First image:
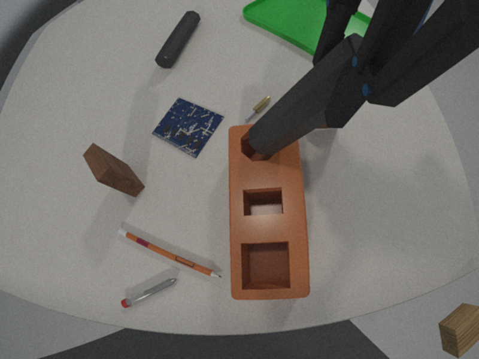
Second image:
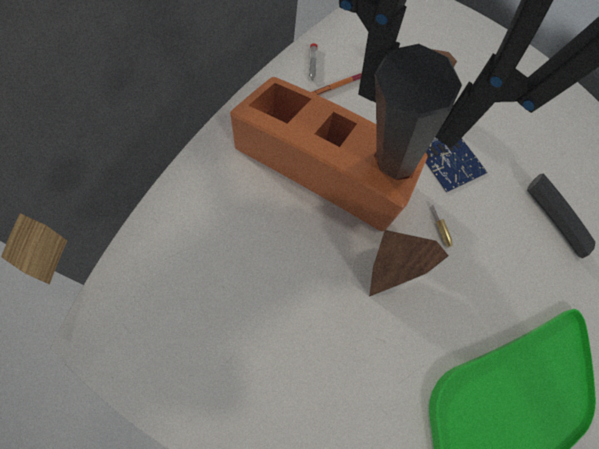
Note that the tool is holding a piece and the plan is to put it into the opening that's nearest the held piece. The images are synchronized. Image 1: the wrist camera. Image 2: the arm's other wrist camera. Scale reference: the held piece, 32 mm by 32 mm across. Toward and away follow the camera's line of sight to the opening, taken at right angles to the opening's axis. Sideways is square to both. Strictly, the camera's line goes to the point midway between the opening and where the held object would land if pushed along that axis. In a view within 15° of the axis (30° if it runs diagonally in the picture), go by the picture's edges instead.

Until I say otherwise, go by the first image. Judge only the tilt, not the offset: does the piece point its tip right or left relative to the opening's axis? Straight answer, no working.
left
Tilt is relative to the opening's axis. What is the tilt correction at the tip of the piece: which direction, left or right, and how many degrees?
Right, 29°
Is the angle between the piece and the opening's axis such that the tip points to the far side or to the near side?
far side
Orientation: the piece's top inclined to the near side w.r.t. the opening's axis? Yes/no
yes
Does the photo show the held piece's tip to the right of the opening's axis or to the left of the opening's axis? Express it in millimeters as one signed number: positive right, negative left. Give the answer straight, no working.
5
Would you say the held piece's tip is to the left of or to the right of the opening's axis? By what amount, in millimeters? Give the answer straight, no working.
5 mm right
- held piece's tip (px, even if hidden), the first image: (263, 139)
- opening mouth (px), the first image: (259, 143)
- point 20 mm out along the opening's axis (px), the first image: (257, 133)
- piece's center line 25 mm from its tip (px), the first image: (277, 128)
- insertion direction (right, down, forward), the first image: [0.16, 0.29, 0.94]
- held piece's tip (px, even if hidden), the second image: (397, 158)
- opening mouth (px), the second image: (395, 160)
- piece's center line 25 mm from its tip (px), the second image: (399, 150)
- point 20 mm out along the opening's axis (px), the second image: (404, 145)
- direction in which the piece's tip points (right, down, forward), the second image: [0.25, 0.02, 0.97]
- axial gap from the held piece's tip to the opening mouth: 8 mm
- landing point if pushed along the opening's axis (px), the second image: (393, 164)
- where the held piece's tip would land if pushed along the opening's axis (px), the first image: (264, 143)
